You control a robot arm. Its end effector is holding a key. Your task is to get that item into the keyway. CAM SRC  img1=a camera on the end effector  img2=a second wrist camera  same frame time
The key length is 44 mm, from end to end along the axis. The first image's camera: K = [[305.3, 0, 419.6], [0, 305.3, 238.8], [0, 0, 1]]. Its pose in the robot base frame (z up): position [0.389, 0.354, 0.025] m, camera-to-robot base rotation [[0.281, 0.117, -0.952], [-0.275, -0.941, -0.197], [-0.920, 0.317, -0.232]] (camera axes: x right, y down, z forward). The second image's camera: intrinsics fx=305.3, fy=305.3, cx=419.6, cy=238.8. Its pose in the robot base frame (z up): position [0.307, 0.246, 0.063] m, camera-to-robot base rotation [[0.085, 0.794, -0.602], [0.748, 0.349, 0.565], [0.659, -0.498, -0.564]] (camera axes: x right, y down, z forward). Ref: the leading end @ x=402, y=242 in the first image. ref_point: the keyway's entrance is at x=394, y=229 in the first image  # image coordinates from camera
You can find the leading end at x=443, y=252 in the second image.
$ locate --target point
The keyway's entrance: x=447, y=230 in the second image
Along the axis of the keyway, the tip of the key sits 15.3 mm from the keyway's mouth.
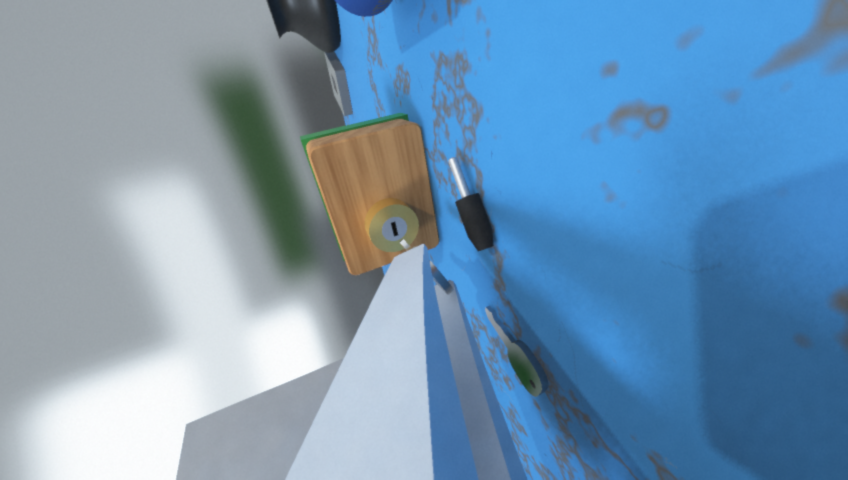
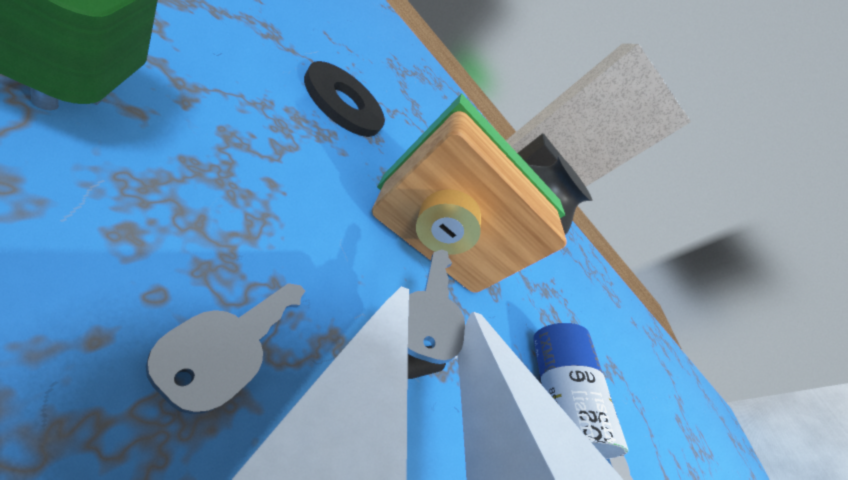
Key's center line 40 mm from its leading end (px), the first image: x=438, y=278
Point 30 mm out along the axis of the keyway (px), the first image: x=412, y=253
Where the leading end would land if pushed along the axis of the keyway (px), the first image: x=393, y=230
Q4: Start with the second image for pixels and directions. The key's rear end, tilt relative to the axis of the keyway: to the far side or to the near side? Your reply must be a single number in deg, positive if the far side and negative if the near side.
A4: 5
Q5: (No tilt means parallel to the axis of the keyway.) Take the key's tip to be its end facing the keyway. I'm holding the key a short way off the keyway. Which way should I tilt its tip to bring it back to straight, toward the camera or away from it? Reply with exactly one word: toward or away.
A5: away
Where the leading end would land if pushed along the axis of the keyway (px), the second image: x=447, y=229
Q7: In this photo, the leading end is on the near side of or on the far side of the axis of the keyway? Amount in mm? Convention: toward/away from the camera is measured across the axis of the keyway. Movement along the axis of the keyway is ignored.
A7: Near side, 1.0 mm
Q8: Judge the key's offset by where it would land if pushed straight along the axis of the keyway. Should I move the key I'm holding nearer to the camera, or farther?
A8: I should move it farther.
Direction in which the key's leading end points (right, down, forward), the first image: [-0.42, -0.35, 0.84]
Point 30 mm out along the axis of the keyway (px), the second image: x=440, y=281
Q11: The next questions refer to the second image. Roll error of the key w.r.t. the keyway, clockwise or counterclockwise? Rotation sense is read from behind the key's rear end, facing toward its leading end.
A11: Counterclockwise
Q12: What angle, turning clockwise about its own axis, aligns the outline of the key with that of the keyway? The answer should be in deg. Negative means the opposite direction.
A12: 23
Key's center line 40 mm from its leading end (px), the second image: x=427, y=345
